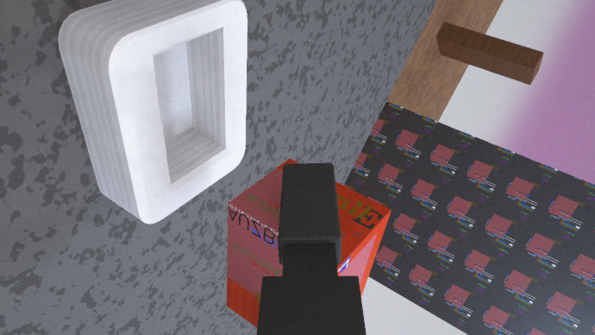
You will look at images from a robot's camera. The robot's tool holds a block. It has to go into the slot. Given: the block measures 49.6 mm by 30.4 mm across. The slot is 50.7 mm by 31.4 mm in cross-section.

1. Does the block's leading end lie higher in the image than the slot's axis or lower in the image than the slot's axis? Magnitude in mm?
Lower, 28.4 mm

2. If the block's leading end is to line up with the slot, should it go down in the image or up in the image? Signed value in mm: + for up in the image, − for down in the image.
28.4

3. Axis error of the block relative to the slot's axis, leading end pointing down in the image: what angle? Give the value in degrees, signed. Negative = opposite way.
0

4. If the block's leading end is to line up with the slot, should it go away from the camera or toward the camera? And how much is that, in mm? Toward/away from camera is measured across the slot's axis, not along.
Toward, 8.0 mm

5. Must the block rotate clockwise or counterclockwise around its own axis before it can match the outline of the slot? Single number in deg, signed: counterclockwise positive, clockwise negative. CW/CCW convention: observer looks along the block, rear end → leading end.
2
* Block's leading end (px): [256, 235]
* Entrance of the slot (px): [199, 111]
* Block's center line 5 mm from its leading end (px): [267, 242]
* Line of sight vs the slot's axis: 52 deg
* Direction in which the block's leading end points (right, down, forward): [-0.79, -0.47, 0.39]
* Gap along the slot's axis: 39.9 mm
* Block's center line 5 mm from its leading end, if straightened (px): [267, 242]
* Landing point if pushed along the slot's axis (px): [175, 186]
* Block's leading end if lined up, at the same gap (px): [288, 156]
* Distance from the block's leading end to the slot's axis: 29.6 mm
